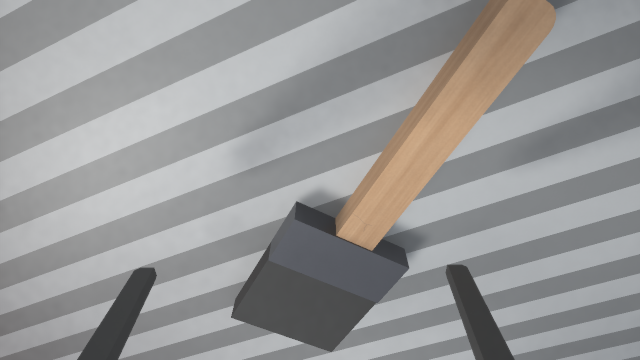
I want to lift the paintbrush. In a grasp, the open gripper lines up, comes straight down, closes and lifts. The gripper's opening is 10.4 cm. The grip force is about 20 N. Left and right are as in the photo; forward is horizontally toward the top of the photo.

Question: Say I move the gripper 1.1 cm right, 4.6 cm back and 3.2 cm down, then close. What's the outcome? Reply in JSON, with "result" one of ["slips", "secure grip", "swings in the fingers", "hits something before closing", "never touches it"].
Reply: {"result": "secure grip"}

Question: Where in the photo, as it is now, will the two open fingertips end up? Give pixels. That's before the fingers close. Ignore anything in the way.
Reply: [222, 292] and [436, 290]

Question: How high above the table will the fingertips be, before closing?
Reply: 0.8 cm
